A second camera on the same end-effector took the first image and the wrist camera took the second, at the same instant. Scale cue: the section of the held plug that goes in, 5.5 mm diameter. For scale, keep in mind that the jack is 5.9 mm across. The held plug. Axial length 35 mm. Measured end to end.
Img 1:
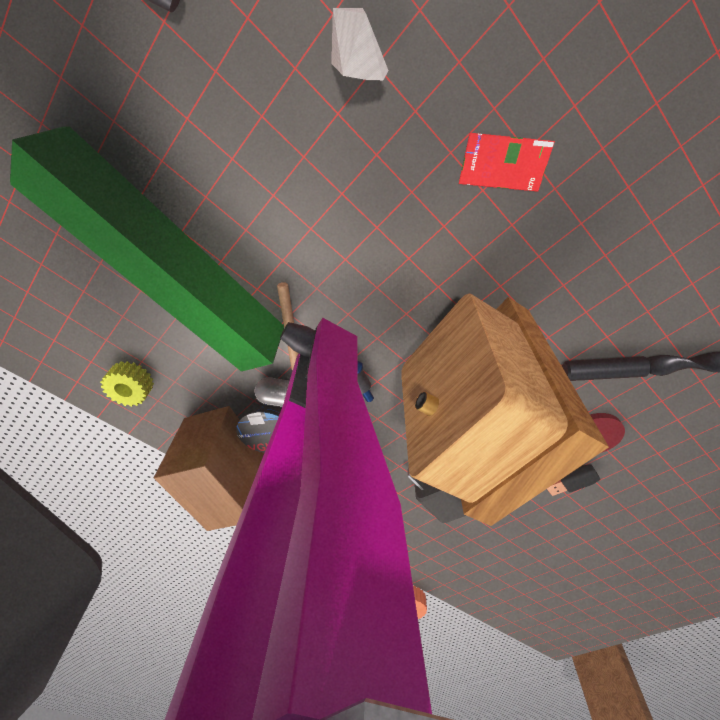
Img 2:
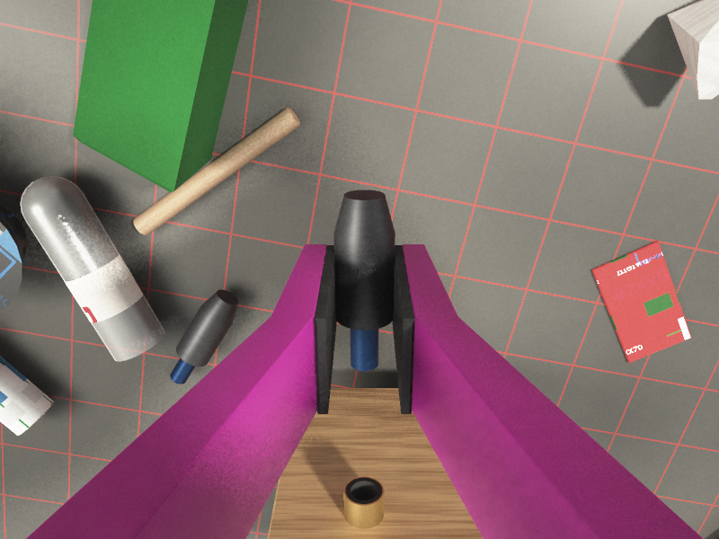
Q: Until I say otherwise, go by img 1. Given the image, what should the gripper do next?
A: It's lined up and straight, so guide it straight in.

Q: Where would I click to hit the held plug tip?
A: [360, 369]

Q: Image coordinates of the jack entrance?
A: [420, 400]

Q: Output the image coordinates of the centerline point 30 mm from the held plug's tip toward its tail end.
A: [294, 335]

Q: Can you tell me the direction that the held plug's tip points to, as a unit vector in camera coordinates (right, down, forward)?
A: [0.85, 0.44, 0.29]

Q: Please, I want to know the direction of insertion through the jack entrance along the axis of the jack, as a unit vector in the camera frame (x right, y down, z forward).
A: [0.85, 0.44, 0.29]

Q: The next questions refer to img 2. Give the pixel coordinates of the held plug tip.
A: [364, 367]

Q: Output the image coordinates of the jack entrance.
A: [364, 490]

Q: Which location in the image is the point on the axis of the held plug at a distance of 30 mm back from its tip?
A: [364, 220]

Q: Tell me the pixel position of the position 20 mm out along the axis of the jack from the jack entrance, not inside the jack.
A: [363, 412]

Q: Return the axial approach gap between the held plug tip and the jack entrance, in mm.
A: 31 mm

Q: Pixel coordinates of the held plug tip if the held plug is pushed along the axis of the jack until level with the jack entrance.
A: [364, 490]

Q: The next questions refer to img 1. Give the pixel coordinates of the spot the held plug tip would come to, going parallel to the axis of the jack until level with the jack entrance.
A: [421, 400]
